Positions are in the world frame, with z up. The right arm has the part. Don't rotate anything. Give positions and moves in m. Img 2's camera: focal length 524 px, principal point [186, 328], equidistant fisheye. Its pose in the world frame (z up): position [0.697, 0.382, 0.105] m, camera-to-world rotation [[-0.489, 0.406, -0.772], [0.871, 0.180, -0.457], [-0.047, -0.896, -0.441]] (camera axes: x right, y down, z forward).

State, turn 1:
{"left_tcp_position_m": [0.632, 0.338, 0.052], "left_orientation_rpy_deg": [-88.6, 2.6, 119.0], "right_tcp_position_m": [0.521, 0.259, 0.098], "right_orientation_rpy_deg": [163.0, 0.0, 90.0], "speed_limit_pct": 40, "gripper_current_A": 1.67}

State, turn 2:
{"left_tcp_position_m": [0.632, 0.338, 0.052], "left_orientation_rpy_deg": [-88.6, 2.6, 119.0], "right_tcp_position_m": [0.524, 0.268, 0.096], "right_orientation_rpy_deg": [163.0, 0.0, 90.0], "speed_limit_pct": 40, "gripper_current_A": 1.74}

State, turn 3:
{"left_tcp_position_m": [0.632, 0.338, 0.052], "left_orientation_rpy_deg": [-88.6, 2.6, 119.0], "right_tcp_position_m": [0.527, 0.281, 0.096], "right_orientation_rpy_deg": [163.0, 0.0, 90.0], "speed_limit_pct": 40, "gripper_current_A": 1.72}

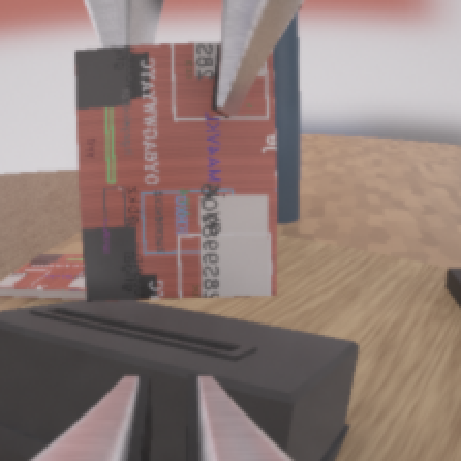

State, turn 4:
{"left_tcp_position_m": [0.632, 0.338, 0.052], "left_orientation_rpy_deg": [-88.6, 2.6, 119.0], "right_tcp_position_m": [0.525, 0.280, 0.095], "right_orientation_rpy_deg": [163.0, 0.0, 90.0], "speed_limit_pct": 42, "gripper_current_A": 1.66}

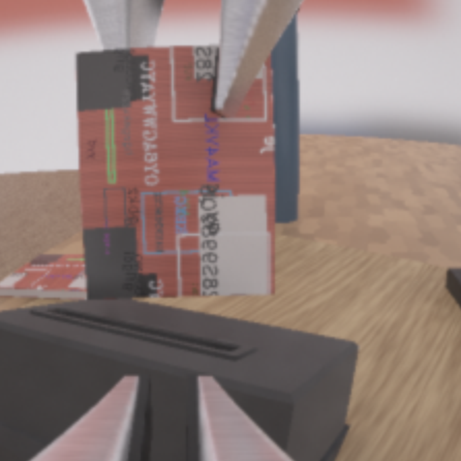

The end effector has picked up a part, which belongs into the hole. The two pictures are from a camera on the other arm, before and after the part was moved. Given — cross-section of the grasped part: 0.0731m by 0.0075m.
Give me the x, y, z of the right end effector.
[0.525, 0.280, 0.095]
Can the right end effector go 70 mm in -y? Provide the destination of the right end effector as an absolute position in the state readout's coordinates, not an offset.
[0.525, 0.210, 0.095]
